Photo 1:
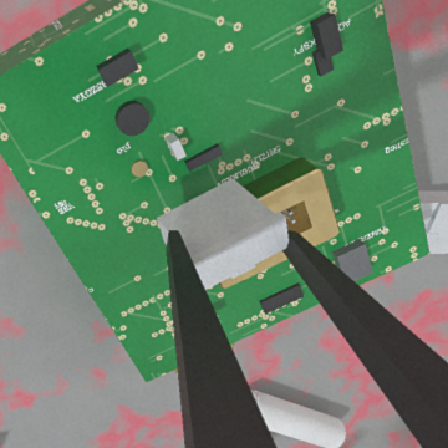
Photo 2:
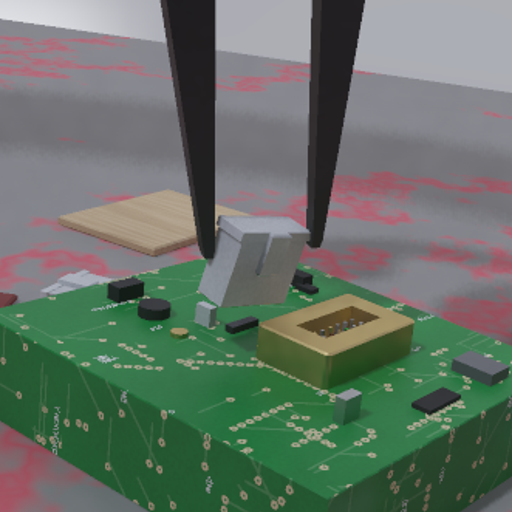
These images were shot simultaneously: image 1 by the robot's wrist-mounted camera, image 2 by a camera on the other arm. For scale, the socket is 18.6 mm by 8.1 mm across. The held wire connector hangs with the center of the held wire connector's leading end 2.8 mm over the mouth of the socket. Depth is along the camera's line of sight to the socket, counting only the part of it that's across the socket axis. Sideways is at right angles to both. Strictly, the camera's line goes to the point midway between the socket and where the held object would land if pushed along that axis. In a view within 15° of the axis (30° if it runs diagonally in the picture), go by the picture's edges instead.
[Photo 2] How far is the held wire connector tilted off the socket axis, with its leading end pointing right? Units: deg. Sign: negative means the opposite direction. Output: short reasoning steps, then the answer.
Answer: Leading end at (241, 297)
10 mm back along its center line: (256, 255)
If it were straight, that would be at (246, 252)
The difference has a component of 10.4 px right
At about 4.9 px/mm, that's 10.4 / 4.9 = 2.1 mm
Its rear end leans asin(2.1 / 10) = 12° that way, so its leading end points left
Answer: -12

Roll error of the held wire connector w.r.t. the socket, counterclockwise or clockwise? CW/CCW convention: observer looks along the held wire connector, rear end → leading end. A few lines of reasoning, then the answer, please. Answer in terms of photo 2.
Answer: Across its leading end, its midline runs from (230, 289) to (252, 306)
Matched to the socket, that would run from (229, 289) to (254, 306)
So it's rolled about 5° clockwise
Answer: Clockwise

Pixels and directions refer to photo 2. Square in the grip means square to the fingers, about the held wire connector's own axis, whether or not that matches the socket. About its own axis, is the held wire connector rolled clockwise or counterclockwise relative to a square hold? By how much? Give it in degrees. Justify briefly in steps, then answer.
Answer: Across its leading end, its midline runs from (230, 289) to (252, 306)
Square in the fingers, that would run from (236, 289) to (246, 306)
So it's rolled about 22° counterclockwise
Answer: 22° counterclockwise
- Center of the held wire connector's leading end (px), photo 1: (197, 210)
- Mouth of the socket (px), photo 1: (269, 233)
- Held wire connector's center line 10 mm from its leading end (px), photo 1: (222, 235)
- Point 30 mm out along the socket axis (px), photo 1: (343, 312)
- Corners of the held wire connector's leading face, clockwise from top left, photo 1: (155, 217), (231, 177), (236, 204), (164, 242)
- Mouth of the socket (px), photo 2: (339, 321)
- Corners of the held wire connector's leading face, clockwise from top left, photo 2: (197, 291), (261, 287), (283, 304), (219, 308)
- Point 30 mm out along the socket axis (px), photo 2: (357, 185)
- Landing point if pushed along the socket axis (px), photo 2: (240, 310)
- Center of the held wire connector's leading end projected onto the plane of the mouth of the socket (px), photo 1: (192, 204)
